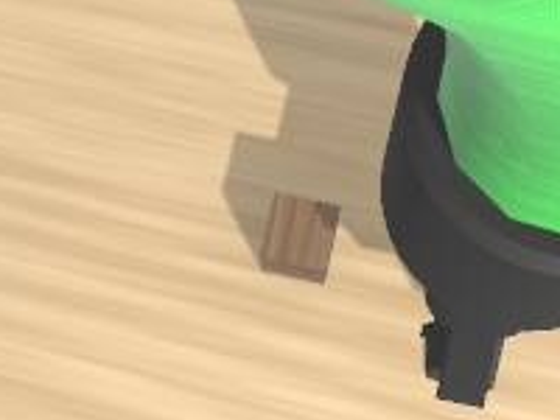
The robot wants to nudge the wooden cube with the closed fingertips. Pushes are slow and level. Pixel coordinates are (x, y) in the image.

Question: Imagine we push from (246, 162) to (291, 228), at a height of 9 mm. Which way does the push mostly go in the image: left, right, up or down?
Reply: down

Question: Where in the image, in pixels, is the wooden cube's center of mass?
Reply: (300, 239)

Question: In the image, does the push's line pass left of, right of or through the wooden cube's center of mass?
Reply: Through it

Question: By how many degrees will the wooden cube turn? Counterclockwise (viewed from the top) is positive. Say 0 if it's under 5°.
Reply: 0
